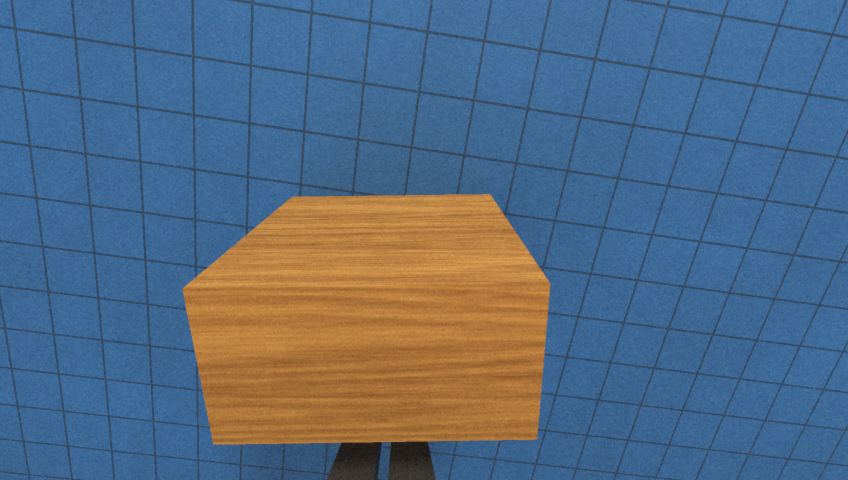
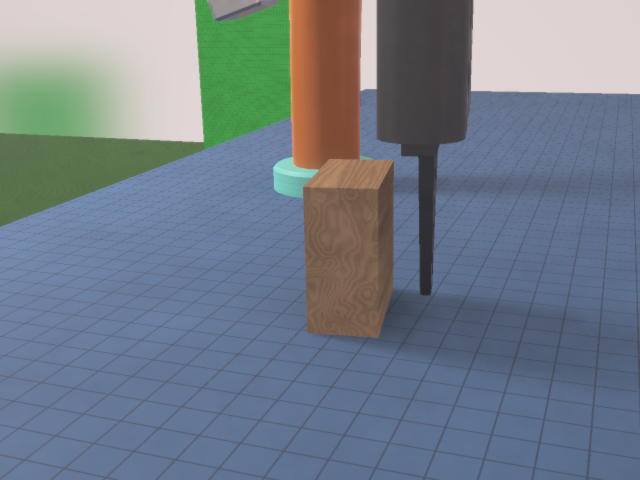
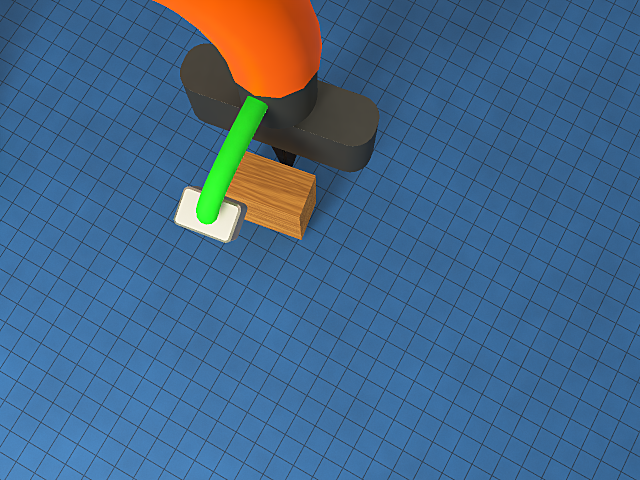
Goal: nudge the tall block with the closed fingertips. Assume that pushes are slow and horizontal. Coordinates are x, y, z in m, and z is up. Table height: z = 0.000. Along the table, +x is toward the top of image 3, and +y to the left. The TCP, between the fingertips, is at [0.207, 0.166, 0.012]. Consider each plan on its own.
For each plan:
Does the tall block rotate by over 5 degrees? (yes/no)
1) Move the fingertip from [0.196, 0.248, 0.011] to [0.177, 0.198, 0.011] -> no
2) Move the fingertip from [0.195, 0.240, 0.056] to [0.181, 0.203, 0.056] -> no
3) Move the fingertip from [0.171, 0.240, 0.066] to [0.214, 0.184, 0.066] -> yes
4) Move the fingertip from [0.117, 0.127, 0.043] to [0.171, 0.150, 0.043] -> yes
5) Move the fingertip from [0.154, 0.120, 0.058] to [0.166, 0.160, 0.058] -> no
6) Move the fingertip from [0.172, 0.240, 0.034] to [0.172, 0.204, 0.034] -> no
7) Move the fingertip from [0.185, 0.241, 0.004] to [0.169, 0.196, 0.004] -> yes
